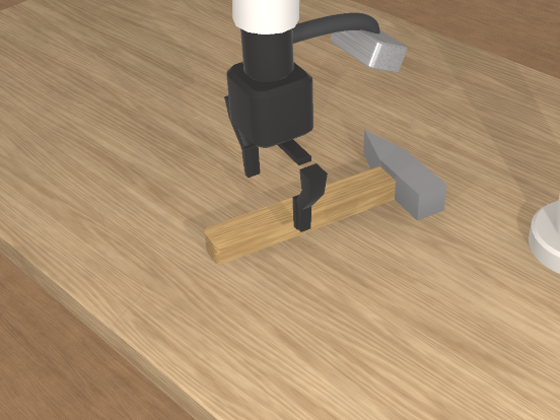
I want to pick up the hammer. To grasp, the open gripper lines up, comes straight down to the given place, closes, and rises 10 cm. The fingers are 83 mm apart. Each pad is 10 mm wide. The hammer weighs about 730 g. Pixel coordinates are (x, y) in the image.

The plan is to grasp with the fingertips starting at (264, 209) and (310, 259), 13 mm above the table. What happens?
It swings in the fingers, since they grip too far from its center of mass.
